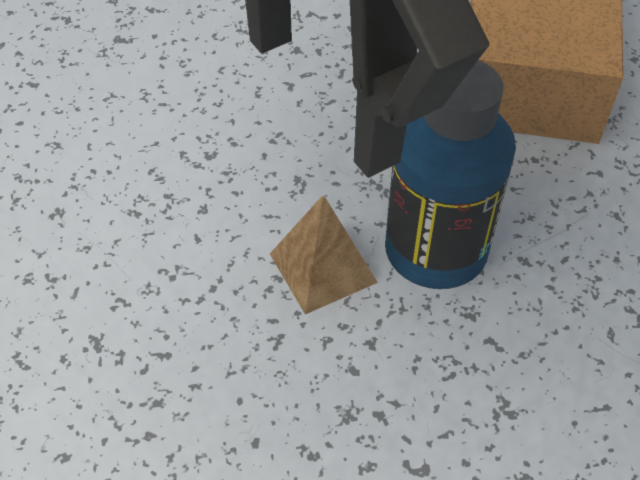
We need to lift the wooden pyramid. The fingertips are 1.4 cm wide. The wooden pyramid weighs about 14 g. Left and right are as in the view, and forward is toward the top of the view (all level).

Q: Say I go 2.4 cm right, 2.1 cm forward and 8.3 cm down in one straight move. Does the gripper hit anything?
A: Yes
